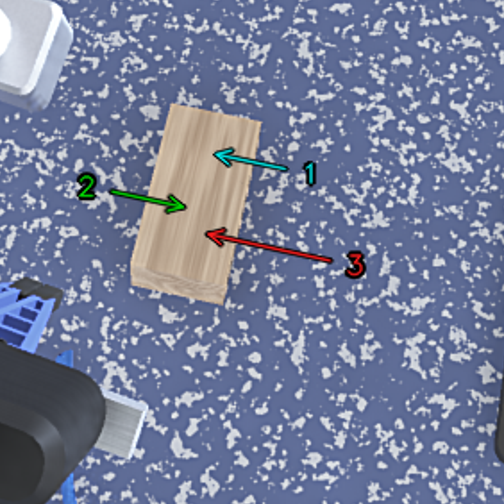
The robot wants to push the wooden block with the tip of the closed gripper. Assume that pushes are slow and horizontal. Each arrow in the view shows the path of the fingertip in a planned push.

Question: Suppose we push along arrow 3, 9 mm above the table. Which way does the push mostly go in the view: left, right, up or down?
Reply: left

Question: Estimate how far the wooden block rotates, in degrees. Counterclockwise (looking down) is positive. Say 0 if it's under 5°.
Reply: -26
